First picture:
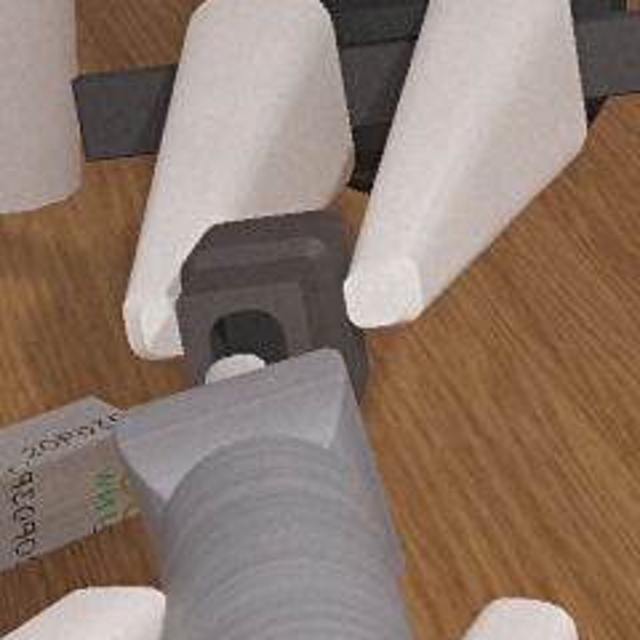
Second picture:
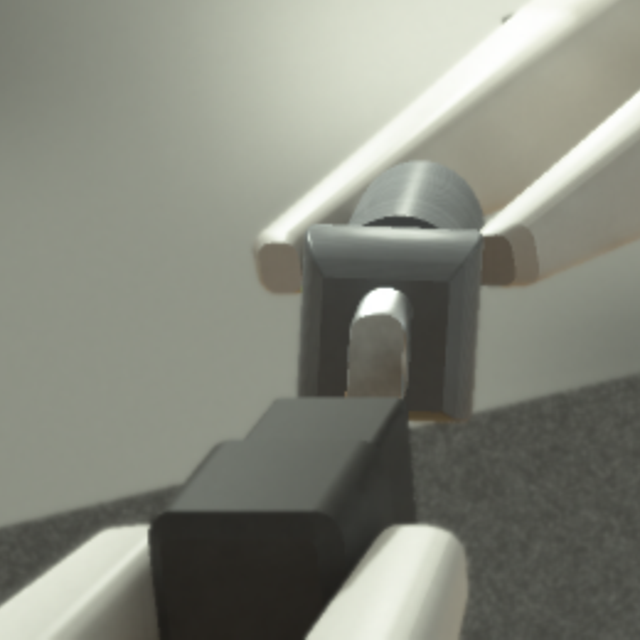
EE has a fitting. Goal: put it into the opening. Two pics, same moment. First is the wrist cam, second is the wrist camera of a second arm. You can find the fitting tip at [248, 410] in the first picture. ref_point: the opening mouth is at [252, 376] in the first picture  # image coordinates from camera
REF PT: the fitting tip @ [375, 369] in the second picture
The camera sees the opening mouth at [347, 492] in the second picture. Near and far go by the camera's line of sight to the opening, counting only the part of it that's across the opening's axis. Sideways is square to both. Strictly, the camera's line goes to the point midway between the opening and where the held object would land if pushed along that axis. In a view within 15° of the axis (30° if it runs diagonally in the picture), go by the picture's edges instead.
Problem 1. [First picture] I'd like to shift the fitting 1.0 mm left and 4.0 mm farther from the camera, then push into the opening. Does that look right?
Not yet. Swing the fitting's rear end 14° left, pivoting on its leading end. Twist it 6° clockwise, as seen from its rear end. Then make that move, and slide it straight in.
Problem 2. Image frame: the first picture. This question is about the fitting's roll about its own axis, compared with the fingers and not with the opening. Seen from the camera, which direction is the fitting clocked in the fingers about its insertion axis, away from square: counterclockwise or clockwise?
counterclockwise
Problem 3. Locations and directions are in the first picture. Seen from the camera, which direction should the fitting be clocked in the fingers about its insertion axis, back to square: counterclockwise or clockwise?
clockwise
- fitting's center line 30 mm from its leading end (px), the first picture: [278, 574]
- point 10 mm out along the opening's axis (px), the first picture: [235, 410]
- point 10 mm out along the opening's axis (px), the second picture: [381, 440]
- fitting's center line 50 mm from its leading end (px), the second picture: [414, 250]
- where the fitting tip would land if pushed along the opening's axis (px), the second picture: [309, 462]
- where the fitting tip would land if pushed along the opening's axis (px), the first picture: [280, 344]
